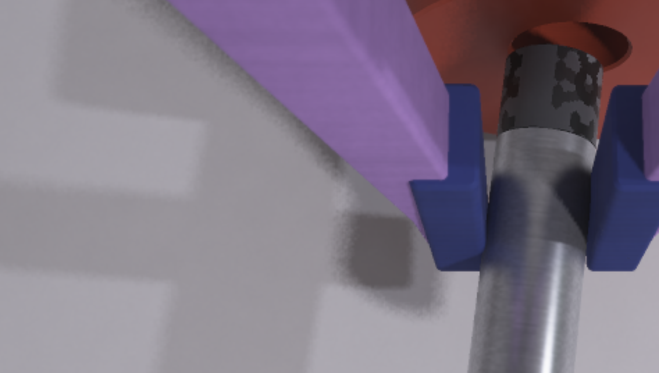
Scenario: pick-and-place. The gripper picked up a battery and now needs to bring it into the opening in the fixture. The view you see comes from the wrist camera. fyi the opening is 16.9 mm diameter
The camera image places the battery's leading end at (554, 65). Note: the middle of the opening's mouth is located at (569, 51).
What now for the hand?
Tilt the battery's rear end 6.4° right, pivoting on its tip. Shift the battery 2 mm right and 3 mm towards the camera. Then guide it straight in.
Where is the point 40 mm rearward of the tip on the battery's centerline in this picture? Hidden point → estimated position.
(524, 335)
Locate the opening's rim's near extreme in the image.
(569, 23)
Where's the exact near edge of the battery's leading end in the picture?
(554, 42)
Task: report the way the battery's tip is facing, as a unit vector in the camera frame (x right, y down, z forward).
[0.10, -0.96, 0.25]
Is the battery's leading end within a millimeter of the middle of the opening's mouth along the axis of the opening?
yes
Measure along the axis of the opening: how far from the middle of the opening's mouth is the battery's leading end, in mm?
1 mm
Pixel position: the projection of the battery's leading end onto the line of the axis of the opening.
(569, 56)
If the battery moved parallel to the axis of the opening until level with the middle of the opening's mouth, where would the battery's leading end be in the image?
(554, 59)
